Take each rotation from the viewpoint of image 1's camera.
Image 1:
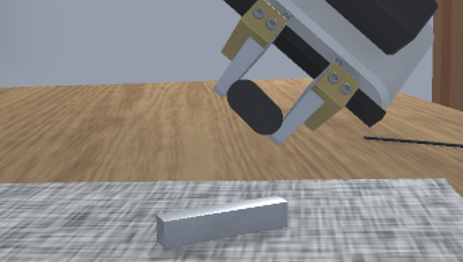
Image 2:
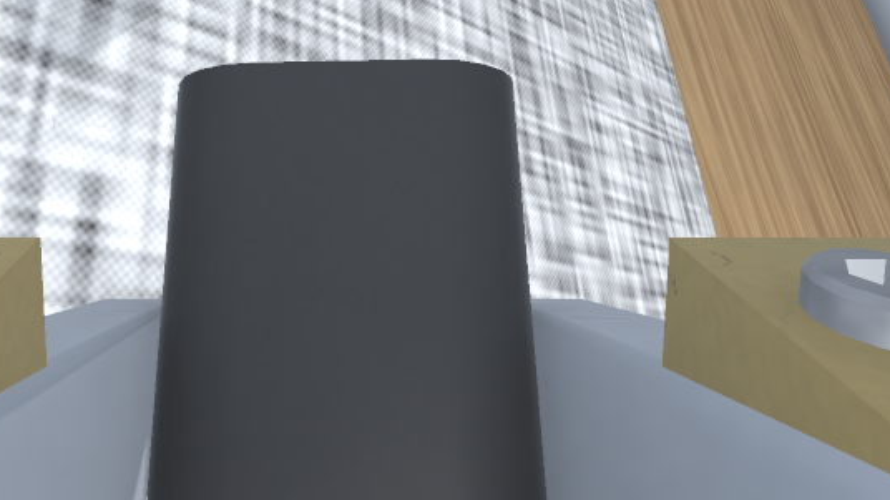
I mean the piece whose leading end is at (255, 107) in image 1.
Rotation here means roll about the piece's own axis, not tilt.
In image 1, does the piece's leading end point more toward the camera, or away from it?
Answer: toward

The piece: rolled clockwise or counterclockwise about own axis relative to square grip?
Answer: clockwise
